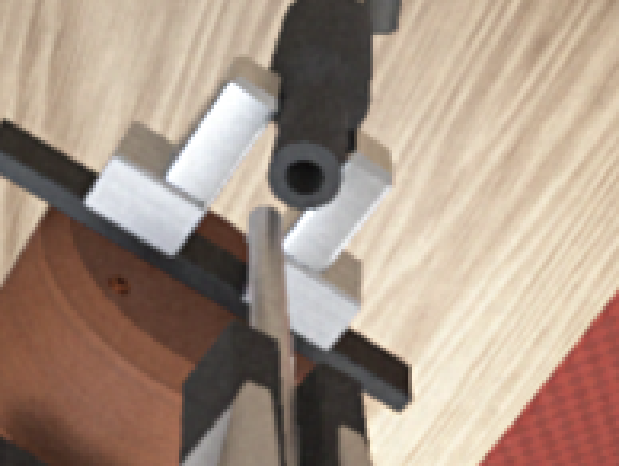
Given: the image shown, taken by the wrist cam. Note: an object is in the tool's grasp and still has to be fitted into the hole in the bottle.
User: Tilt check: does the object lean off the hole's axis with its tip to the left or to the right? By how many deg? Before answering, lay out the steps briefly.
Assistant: Tip at [264, 220]
30 mm back along its center line: [269, 310]
If it were straight, that would be at [248, 298]
The difference has a component of 23.2 px to the right
At about 5.72 px/mm, that's 23.2 / 5.72 = 4.1 mm
Its back end leans asin(4.1 / 30) = 8° that way, so its tip points to the left
Final answer: 8° left

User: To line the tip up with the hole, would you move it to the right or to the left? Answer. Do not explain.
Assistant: Right

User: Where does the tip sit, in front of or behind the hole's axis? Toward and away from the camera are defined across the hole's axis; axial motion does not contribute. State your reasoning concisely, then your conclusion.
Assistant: Tip at [264, 220], hole at [304, 177]
Gap along the axis ≈ 0.7 mm
Pushed straight in, it lands at [265, 218]
Its miss has a component of 47.9 px away from the viewer
Scale that way ≈ 4.56 px/mm
Offset = 47.9 / 4.56 = 10.5 mm
Final answer: Behind

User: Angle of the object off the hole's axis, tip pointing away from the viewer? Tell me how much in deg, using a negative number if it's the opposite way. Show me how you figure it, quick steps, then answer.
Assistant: If it were straight, the object would be seen about 28° from end-on
It's seen about 32° from end-on
Its back end leans 32 - 28 = 4° away from the viewer, so its tip points toward the viewer
Final answer: -4
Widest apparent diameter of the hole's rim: 40 px
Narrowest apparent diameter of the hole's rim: 36 px
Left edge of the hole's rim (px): [284, 173]
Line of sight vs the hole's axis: 25°
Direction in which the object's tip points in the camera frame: [0.00, -0.66, 0.75]
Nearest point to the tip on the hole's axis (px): [304, 178]
